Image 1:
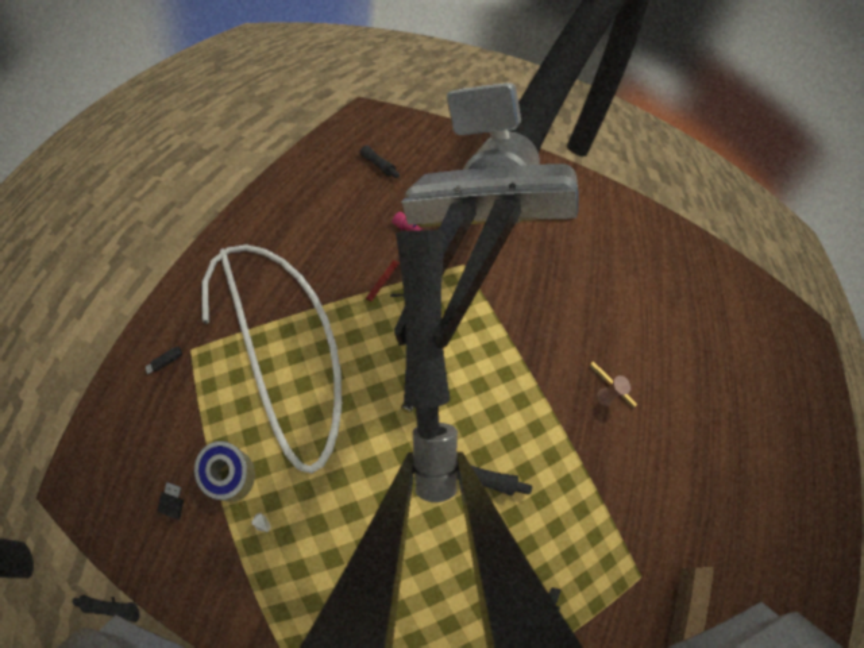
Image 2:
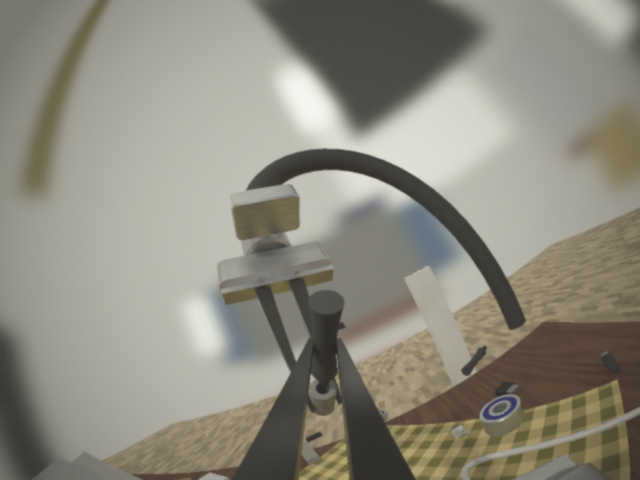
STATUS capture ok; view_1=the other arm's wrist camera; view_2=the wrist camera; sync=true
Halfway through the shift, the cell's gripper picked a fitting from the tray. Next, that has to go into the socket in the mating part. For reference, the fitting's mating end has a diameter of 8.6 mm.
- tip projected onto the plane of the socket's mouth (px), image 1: (428, 435)
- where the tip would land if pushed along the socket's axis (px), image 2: (323, 381)
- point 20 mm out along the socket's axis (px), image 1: (433, 382)
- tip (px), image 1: (428, 434)
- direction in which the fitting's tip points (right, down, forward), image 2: [-0.01, 0.86, 0.51]
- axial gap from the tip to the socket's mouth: 0.6 mm
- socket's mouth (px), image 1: (434, 430)
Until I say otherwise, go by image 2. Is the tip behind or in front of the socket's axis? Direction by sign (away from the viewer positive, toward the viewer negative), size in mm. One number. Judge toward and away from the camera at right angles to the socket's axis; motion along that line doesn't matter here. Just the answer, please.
5.2
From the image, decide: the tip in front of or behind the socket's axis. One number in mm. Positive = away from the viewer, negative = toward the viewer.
5.2
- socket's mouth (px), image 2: (322, 388)
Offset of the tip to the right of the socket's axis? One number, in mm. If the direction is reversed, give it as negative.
0.6
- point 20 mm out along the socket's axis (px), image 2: (322, 372)
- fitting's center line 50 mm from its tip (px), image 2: (325, 334)
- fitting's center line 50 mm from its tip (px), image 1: (422, 303)
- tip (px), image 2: (323, 381)
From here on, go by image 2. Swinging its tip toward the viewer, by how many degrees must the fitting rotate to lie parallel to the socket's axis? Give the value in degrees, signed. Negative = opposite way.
0
